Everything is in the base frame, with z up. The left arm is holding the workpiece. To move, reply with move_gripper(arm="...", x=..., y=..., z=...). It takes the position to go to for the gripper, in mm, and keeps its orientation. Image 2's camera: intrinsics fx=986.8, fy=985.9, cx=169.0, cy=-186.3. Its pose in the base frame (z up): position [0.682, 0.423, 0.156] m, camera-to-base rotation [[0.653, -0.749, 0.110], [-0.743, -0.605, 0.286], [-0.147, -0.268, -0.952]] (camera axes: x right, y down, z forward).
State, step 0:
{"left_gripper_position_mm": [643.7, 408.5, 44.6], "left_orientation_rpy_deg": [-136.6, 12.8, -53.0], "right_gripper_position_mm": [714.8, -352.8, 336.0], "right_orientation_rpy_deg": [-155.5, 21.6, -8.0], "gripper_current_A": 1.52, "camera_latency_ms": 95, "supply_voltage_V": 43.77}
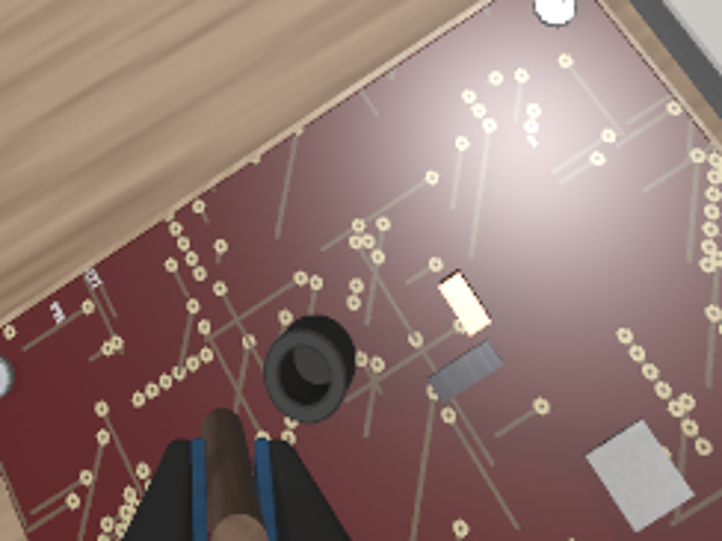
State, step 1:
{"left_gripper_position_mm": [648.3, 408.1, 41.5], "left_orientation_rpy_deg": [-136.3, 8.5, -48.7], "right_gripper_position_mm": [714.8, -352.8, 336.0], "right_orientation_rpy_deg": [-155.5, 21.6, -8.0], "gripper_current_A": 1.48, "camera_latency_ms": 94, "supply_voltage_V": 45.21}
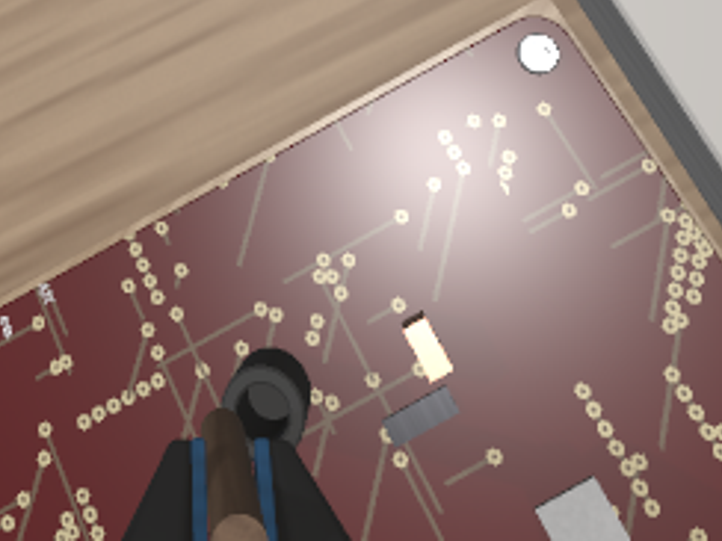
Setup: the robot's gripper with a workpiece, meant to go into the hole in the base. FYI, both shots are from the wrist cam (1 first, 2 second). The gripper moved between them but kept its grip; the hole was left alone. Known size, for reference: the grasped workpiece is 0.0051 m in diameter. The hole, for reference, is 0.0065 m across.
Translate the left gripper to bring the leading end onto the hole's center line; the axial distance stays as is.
move_gripper(arm="left", x=651.1, y=405.4, z=41.6)

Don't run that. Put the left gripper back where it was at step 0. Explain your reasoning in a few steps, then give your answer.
Now at [648.3, 408.1, 41.5]
Move by [-4.6, 0.4, 3.1]
x: 648.3 - 4.6 = 643.7
y: 408.1 + 0.4 = 408.5
z: 41.5 + 3.1 = 44.6
Answer: move_gripper(arm="left", x=643.7, y=408.5, z=44.6)

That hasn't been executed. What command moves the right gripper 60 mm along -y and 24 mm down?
move_gripper(arm="right", x=714.8, y=-412.8, z=312.0)
